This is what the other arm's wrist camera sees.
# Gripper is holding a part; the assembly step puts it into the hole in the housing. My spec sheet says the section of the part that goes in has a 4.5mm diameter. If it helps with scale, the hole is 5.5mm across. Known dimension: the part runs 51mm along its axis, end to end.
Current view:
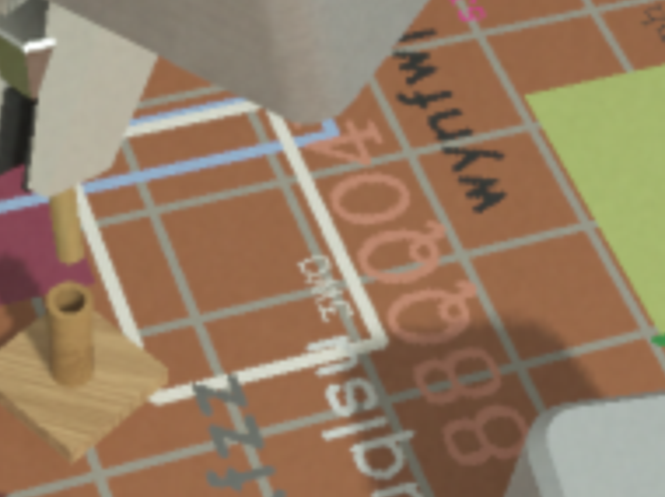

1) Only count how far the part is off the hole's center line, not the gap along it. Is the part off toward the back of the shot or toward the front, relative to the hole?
Toward the front

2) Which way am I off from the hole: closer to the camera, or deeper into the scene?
Closer to the camera.

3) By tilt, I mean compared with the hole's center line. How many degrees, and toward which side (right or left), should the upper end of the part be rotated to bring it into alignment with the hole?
4° to the right

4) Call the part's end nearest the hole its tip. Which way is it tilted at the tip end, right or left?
right

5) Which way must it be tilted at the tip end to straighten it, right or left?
left

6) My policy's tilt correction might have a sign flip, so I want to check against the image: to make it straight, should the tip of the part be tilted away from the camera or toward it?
The tip should be tilted away from the camera.

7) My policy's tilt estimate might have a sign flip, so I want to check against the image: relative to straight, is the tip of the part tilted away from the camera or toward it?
The tip is tilted toward the camera.
